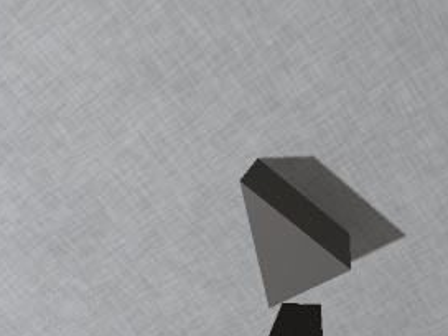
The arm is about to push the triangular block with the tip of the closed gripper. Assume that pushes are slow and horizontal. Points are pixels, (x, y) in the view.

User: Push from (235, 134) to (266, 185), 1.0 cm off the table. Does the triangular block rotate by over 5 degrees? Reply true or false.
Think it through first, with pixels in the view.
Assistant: In the view, it goes mostly down.
The center of mass is at (292, 236). Projected to the push's height, it's at (294, 227).
The push's line passes through the center of mass.
Pushing down, through the center of mass, slides it with almost no turn.
Answer: false
